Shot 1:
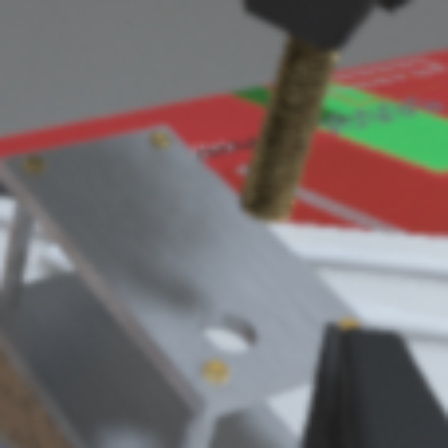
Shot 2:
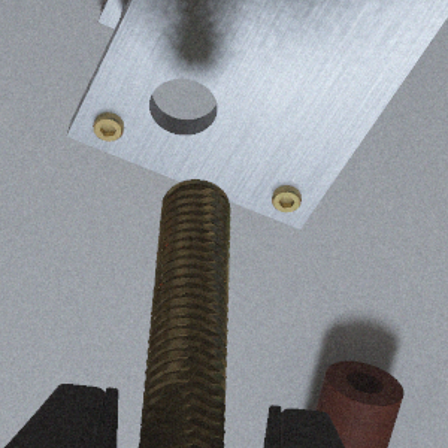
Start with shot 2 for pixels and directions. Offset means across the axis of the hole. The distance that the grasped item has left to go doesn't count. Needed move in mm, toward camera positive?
-2 mm
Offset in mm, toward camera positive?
2 mm
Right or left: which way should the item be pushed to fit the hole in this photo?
It should be pushed to the left.
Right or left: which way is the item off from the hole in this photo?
It's off to the right.
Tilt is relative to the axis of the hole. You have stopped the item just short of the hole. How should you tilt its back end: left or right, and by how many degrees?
Left, 2°
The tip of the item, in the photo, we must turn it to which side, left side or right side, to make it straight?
right
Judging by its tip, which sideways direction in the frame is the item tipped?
Left
